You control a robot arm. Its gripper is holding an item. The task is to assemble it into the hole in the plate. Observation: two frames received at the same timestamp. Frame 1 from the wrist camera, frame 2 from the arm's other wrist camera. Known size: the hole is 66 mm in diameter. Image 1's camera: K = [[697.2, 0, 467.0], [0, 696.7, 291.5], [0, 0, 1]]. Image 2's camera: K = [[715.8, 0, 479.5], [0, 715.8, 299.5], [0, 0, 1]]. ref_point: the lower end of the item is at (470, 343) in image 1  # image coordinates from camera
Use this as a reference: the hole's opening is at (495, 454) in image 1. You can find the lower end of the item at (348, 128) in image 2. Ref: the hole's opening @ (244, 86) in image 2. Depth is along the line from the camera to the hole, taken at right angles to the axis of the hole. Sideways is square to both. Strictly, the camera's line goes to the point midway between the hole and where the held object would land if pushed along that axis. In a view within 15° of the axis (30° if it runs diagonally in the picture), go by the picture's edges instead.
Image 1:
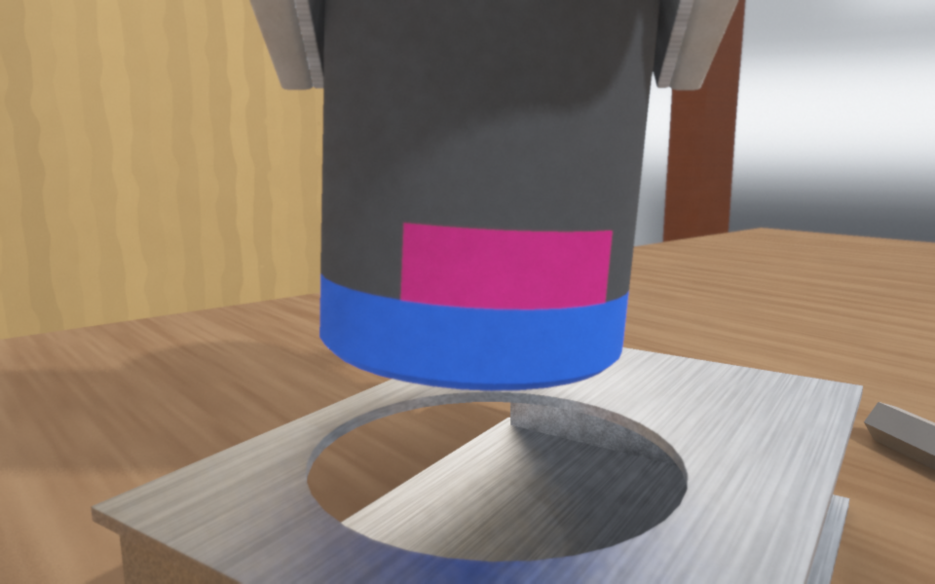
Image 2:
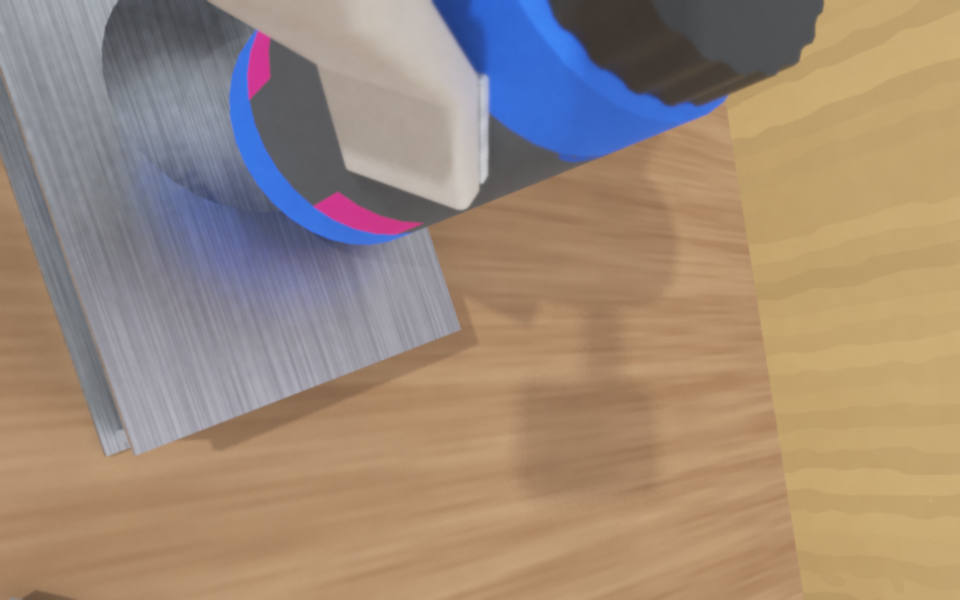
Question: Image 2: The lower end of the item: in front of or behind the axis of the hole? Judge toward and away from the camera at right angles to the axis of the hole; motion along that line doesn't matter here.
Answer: behind
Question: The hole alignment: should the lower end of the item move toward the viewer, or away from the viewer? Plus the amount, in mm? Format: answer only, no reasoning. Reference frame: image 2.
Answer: 5.8 mm toward
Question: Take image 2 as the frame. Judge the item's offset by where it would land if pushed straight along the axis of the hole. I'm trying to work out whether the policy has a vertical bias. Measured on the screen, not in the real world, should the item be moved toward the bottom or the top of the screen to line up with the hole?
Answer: Top
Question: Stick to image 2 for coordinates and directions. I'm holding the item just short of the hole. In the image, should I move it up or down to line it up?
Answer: up
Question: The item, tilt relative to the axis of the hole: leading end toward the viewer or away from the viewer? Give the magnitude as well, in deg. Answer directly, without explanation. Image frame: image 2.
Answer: 3° away
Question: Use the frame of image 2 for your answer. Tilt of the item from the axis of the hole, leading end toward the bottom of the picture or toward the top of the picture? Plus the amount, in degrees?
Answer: 0°
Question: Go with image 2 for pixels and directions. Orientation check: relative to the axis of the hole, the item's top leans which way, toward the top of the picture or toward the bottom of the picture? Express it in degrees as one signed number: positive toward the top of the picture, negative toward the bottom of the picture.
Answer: 0
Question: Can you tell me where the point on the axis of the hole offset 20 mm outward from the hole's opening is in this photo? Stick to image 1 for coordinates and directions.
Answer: (495, 346)
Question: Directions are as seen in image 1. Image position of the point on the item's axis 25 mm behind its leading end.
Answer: (477, 224)
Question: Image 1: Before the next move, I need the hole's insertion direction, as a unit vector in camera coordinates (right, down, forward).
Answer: [0.00, 0.98, 0.20]
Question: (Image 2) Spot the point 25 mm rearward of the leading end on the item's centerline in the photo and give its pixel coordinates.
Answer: (396, 92)
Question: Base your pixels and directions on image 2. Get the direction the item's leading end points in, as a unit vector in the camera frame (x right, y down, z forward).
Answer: [-0.59, 0.13, 0.80]
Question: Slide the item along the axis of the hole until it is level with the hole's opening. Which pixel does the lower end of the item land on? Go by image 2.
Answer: (324, 146)
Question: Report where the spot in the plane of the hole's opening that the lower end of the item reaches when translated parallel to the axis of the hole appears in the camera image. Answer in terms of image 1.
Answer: (470, 405)
